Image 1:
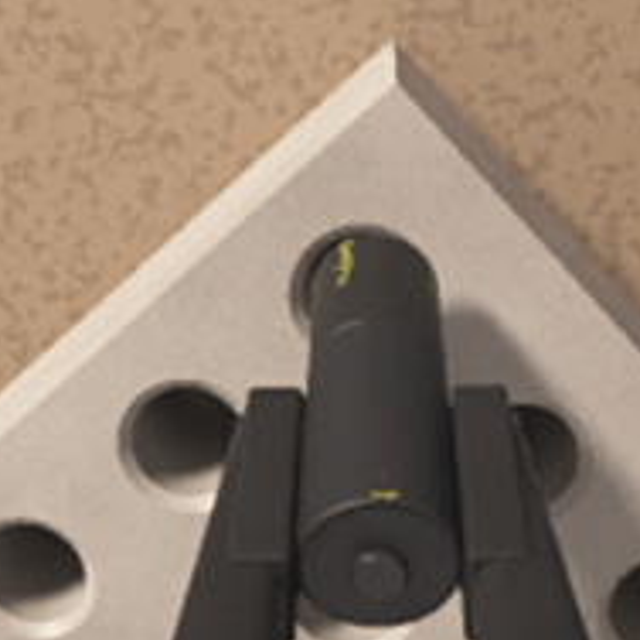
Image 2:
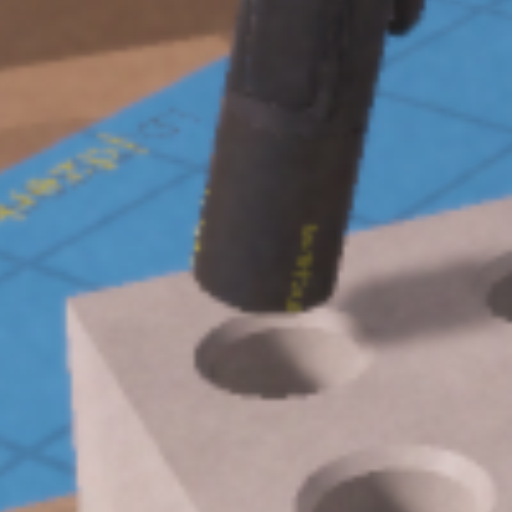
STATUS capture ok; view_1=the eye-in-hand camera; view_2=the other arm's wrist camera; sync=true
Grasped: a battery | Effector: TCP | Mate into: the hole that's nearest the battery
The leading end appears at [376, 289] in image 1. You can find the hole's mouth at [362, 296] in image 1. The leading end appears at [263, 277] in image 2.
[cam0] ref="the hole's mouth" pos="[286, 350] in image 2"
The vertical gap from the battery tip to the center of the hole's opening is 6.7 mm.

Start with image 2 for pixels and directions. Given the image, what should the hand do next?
Tilt the battery's rear end 12° left and 5° farther from the camera, pivoting on its leading end. Shift the battery 2 mm right and 3 mm closer to the camera. Then slide it straight in.
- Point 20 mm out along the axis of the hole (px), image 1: [360, 348]
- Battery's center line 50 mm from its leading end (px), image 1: [379, 569]
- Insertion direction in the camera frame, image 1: [0.02, -0.10, 0.99]
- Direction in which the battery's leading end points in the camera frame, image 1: [0.01, -0.32, 0.95]
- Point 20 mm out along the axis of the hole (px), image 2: [277, 164]
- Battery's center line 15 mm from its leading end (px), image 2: [289, 143]
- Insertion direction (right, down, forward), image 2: [0.00, 0.96, 0.28]
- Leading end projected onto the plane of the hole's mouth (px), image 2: [266, 339]
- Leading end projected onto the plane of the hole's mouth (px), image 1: [376, 274]
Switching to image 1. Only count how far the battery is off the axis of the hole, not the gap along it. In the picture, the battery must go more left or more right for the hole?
More left
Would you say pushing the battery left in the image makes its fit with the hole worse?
No
